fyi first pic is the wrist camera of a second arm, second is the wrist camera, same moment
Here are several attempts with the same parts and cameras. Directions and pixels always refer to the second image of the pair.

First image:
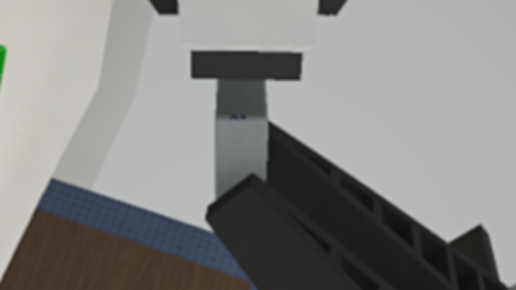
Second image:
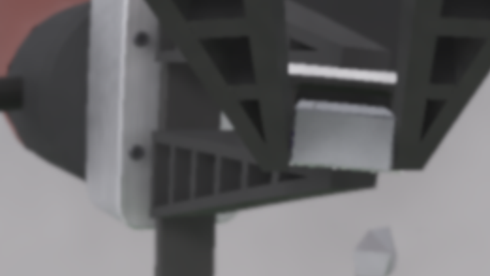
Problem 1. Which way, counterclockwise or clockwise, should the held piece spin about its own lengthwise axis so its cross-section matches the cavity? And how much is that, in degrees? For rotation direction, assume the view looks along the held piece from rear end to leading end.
0.0°
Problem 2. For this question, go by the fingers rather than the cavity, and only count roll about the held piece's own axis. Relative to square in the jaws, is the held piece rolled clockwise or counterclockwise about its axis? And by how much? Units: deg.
Clockwise, 5.8°
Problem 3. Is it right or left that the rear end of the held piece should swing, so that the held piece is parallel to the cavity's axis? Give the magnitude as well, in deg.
Right, 0.3°
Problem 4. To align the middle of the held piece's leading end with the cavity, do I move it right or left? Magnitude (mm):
Right, 0.2 mm
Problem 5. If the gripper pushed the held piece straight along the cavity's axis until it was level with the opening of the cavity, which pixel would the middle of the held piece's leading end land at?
(340, 124)

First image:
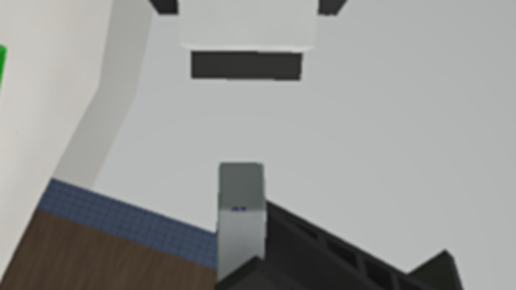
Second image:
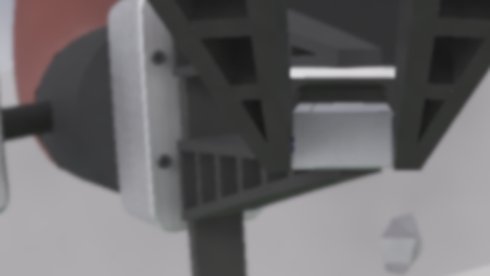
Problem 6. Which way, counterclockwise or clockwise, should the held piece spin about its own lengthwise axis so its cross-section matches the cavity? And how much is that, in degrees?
0.0°
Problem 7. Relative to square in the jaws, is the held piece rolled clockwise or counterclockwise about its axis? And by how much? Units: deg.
0.0°
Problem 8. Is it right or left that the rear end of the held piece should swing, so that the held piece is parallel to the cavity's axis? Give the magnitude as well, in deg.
0.0°
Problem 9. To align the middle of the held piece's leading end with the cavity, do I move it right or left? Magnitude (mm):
0.0 mm
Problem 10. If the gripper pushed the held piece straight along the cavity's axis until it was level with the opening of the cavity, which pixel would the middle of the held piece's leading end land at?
(342, 115)

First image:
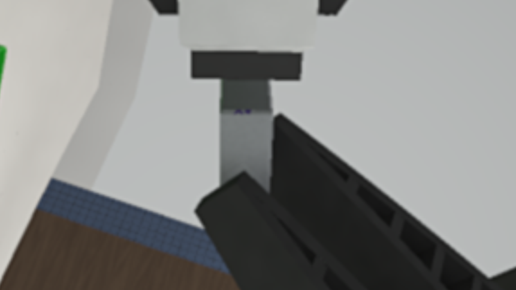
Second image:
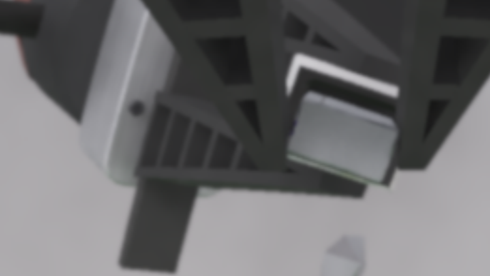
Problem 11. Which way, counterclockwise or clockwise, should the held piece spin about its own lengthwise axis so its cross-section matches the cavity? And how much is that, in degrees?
0.0°
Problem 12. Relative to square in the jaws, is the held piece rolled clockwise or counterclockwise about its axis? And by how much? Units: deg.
Clockwise, 19.4°
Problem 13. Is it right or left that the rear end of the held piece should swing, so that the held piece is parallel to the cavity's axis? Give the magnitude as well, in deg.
0.0°
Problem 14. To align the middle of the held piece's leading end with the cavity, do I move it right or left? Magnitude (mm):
Right, 0.5 mm
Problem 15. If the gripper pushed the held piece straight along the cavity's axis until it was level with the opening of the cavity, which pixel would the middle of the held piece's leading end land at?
(342, 124)
